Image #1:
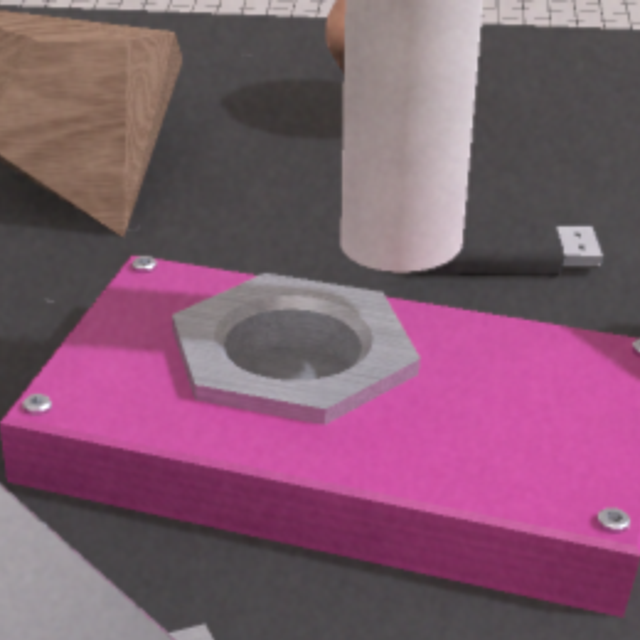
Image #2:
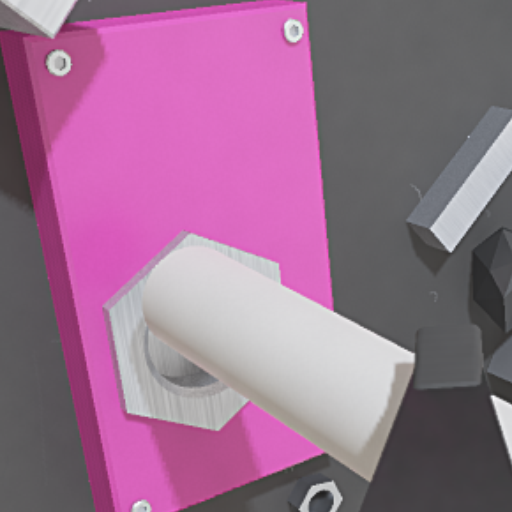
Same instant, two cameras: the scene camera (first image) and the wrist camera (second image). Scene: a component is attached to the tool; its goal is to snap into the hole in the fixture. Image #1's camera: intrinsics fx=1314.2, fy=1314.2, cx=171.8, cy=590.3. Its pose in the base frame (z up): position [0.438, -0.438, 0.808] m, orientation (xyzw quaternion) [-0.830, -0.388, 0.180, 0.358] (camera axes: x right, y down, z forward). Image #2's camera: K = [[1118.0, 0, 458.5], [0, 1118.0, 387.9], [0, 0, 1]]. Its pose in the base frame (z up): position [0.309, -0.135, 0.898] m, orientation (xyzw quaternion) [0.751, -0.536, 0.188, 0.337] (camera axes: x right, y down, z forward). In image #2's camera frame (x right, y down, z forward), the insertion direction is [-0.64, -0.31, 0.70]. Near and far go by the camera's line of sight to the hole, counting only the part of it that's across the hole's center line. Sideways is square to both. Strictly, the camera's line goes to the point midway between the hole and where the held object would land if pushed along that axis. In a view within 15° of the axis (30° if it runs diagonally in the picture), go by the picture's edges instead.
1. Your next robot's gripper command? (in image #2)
Swing the component's rear end 2° closer to the camera, pivoting on its tip. Move the component 6.2 mm down in the image and 19.3 mm farther from the camera. Then slide it straight in.
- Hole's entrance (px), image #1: (293, 336)
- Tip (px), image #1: (401, 242)
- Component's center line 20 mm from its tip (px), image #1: (406, 139)
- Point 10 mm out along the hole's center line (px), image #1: (295, 291)
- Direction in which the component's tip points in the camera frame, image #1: [0.07, 0.74, 0.67]
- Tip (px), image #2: (191, 297)
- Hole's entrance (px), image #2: (205, 336)
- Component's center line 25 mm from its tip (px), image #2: (252, 333)
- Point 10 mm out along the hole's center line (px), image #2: (226, 348)
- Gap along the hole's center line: 17.9 mm
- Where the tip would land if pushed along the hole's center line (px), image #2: (153, 277)
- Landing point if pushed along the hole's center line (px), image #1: (392, 324)
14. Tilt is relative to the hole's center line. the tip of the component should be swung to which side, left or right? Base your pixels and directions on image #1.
left
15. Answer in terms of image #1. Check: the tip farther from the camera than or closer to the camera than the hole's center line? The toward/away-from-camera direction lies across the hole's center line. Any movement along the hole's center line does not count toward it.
Farther
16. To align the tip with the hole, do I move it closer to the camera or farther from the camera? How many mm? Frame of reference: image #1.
6.4 mm closer
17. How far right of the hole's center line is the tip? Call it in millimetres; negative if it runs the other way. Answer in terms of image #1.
19.3
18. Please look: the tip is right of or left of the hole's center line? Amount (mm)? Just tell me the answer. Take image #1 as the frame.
19.3 mm right
